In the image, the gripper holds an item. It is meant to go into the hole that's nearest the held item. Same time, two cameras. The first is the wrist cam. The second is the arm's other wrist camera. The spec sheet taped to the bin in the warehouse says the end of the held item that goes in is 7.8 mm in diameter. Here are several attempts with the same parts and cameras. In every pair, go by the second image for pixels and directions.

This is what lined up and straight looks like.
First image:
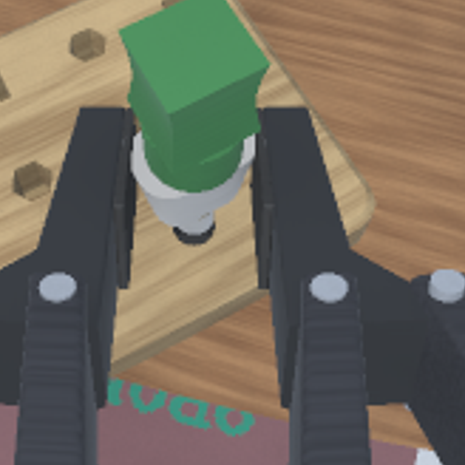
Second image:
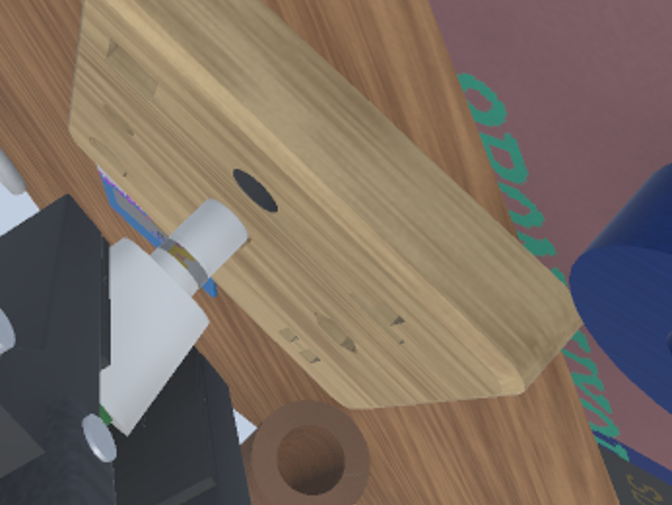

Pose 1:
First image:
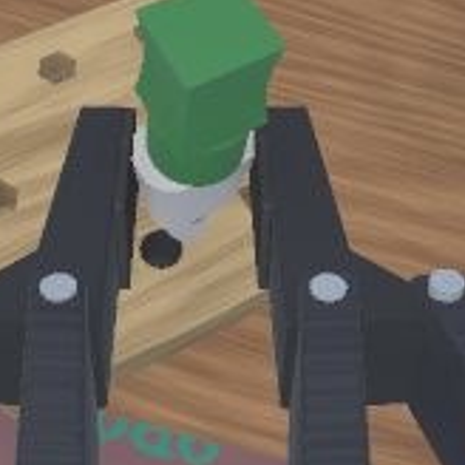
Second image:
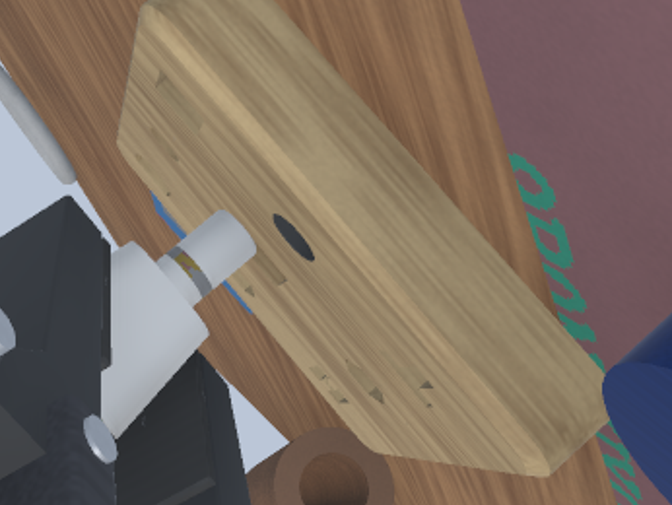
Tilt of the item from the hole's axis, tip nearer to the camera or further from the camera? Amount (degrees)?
further, 1 degree
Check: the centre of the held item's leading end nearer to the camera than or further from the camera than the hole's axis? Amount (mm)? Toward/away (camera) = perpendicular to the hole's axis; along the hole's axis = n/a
further, 0.8 mm
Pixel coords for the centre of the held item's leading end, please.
(238, 230)
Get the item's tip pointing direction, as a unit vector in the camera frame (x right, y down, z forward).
[0.77, -0.62, 0.17]
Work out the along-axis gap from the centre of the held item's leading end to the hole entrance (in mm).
5.0 mm

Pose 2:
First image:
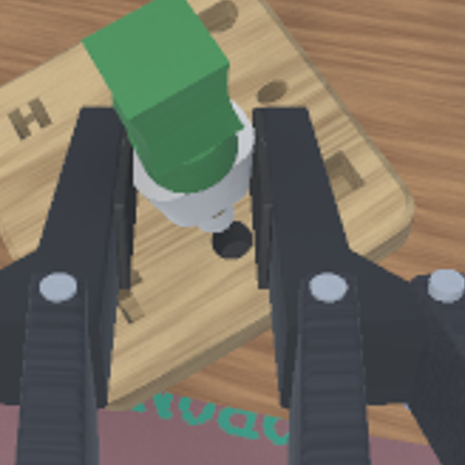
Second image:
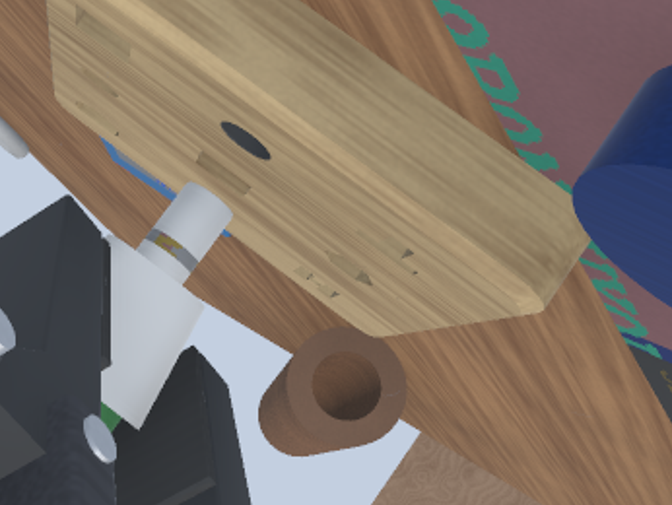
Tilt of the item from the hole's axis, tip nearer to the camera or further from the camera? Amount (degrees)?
0 degrees
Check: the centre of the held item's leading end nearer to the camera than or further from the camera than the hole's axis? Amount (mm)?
further, 3.2 mm
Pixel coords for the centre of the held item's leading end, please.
(210, 198)
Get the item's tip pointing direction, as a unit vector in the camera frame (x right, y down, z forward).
[0.61, -0.78, 0.16]
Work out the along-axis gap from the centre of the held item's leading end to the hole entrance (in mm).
8.6 mm
